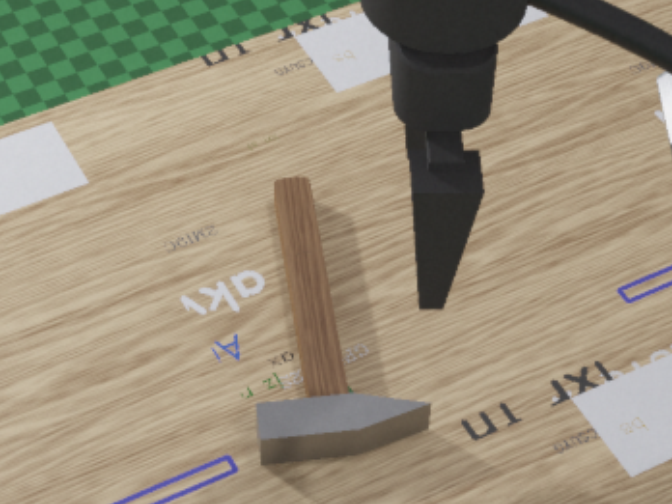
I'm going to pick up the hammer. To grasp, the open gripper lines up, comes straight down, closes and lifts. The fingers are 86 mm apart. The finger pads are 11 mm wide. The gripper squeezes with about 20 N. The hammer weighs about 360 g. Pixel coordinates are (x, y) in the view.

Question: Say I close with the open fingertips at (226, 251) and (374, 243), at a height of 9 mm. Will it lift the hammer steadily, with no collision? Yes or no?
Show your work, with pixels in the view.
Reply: Way in: clear.
The fingers overlap it by 9 mm from their tips.
Width at the pads: 21 mm
Once gripped, the pads press on it head-on.
Weight: about 360 g
Center of mass: (325, 412), 120 mm horizontally from the middle of where it's gripped
That's more twist than the pads can resist.
Answer: No
